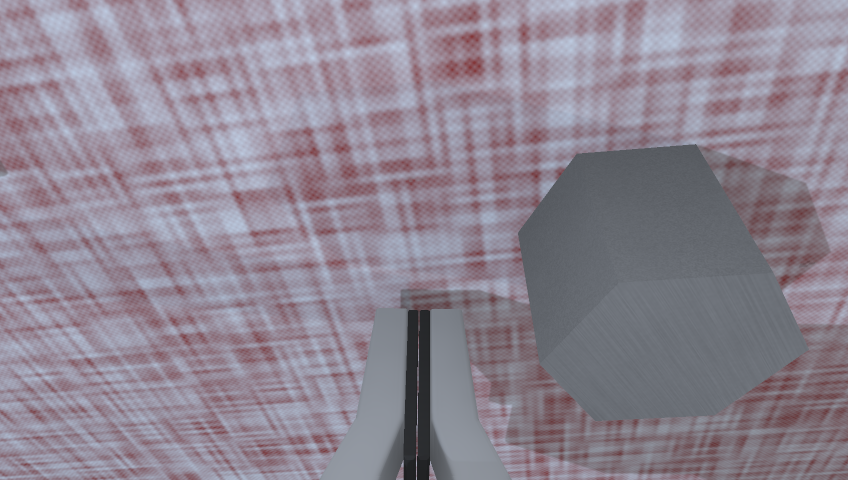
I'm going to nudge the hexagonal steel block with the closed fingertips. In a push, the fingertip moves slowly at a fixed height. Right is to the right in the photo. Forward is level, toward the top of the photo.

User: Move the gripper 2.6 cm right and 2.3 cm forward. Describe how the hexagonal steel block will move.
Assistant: It slides, and turns clockwise by about 20° (seen from above).

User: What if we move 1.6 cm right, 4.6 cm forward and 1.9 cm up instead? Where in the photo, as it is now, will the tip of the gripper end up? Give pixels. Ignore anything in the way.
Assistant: [527, 230]

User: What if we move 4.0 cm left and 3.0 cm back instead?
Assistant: [259, 407]

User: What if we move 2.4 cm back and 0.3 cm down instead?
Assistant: [418, 385]

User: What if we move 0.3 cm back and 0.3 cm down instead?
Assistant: [419, 330]

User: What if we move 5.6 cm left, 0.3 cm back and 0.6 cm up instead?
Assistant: [157, 361]
